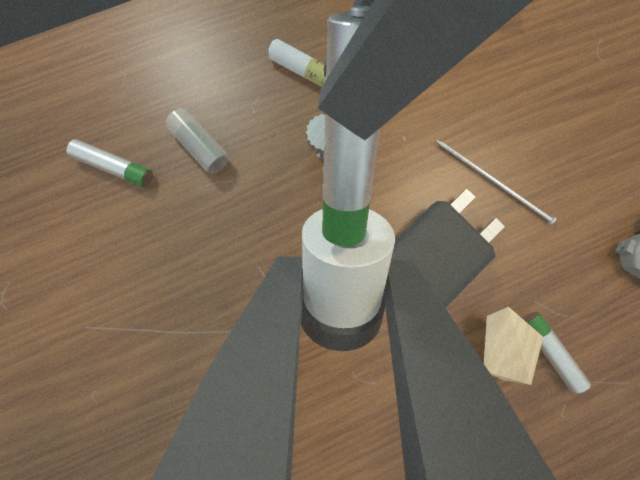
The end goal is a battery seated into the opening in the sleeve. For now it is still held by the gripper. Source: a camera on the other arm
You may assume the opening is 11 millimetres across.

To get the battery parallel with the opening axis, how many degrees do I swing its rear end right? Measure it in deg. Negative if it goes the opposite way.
0
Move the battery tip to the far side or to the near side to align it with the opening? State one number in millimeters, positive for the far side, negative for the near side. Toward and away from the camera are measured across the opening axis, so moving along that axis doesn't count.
7.0
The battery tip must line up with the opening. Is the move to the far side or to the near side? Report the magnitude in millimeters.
7.0 mm to the far side
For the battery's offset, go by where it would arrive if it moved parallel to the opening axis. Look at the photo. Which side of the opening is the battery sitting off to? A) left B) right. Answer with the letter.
A
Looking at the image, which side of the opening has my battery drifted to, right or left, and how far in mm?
Left, 1.1 mm
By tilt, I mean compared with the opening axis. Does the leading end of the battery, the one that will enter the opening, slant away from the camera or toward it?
toward
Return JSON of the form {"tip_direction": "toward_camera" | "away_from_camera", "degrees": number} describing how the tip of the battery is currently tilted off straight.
{"tip_direction": "toward_camera", "degrees": 2}
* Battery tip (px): (343, 233)
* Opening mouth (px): (348, 232)
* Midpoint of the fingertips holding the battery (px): (338, 98)
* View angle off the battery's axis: 51°
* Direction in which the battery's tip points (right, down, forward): [-0.02, 0.76, 0.65]
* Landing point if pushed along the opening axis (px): (342, 250)
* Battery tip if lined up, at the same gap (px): (349, 215)
